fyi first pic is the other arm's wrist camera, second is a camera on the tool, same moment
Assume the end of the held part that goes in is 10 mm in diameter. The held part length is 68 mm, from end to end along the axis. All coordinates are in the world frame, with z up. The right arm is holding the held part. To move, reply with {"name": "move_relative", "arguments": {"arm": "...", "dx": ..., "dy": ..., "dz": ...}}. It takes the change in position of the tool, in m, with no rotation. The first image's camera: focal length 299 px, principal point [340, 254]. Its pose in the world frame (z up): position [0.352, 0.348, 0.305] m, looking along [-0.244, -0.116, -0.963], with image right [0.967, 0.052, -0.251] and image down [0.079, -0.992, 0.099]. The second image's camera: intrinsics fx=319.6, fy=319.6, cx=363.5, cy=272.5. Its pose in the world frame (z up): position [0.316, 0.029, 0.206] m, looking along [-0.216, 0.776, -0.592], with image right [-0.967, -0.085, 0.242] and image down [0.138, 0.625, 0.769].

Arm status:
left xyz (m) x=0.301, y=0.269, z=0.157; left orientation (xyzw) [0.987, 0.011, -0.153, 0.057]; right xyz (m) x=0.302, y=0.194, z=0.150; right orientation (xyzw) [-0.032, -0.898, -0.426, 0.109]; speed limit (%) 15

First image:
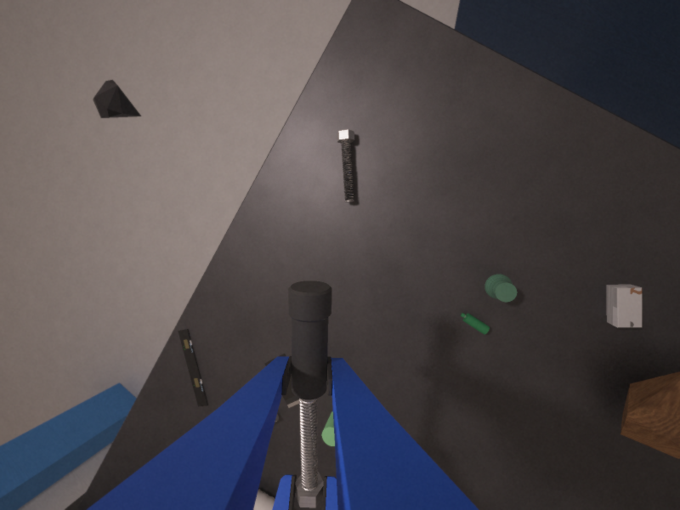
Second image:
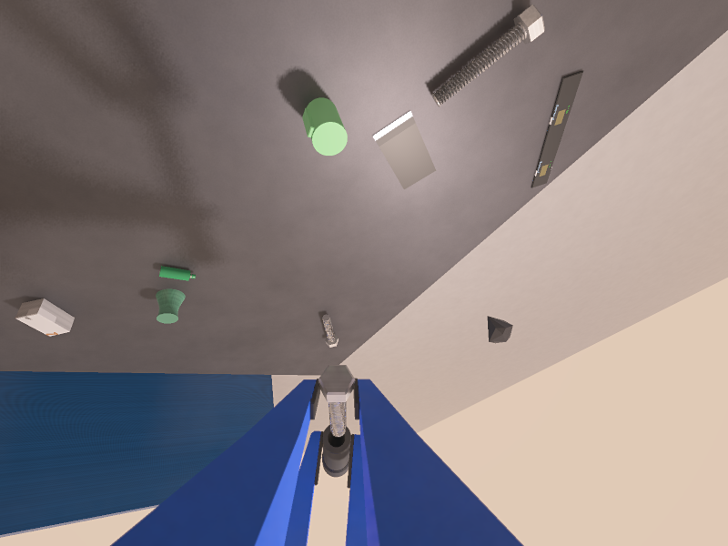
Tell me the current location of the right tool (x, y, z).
x=0.302, y=0.194, z=0.150
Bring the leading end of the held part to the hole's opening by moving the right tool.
{"name": "move_relative", "arguments": {"arm": "right", "dx": 0.002, "dy": 0.007, "dz": 0.003}}
